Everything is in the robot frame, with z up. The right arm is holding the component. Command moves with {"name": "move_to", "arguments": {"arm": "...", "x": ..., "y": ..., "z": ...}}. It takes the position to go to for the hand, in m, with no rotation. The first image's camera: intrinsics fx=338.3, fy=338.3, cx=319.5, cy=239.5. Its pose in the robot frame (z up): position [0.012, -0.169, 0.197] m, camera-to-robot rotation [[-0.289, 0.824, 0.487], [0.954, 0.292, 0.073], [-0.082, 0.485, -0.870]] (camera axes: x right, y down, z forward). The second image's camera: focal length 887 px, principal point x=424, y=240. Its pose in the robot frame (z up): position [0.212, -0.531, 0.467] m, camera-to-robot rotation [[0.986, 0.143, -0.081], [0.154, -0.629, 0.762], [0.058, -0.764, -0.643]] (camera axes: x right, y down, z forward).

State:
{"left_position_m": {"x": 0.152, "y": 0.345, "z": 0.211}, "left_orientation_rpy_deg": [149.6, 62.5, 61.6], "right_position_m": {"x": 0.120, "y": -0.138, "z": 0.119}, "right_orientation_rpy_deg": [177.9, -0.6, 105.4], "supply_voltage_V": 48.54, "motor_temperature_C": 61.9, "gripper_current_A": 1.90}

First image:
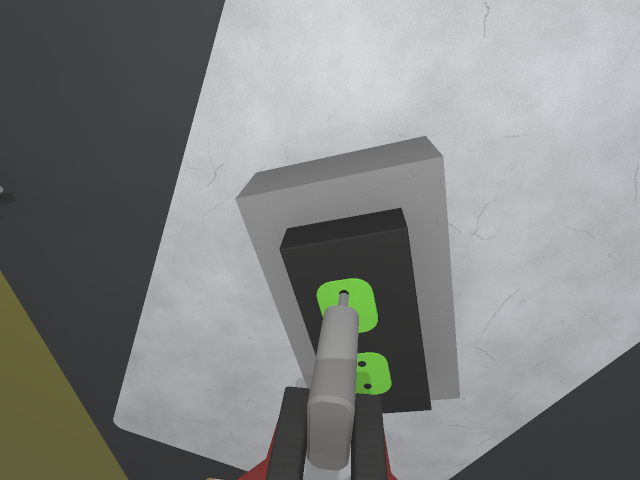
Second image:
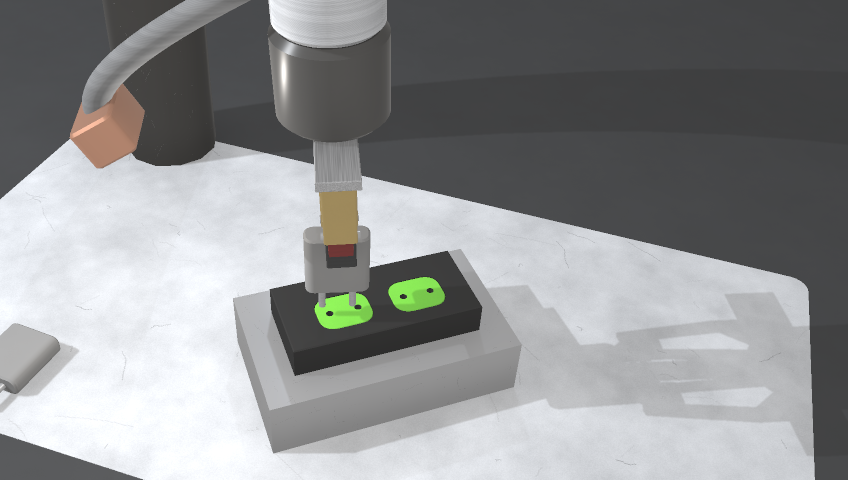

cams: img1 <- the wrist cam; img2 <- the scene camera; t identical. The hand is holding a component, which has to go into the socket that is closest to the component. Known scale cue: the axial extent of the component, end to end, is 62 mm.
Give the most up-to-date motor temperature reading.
61.9 C
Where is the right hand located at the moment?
{"x": 0.120, "y": -0.138, "z": 0.119}
